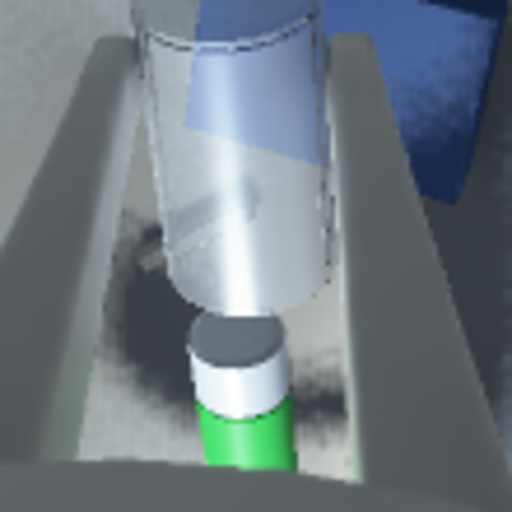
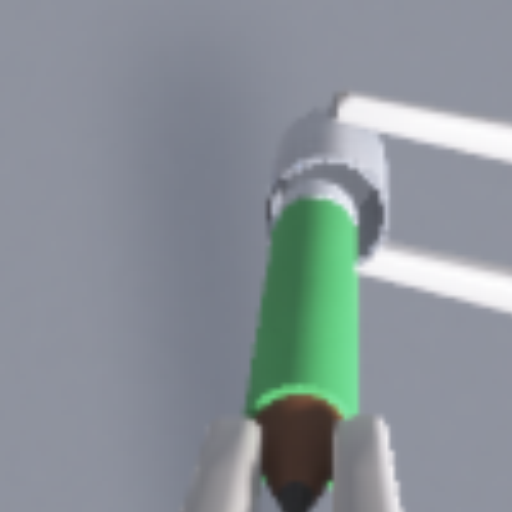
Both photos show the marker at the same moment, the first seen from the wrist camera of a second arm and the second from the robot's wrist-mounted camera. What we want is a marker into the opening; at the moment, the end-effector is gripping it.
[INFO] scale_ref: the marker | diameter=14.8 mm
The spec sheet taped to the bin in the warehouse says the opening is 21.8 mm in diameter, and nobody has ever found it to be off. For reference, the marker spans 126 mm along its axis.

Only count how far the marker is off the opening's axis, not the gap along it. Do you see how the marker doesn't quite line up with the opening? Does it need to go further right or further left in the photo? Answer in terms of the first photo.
It needs to go further right.
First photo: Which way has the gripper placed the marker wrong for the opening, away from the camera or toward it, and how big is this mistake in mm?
Away from the camera, 3.4 mm.
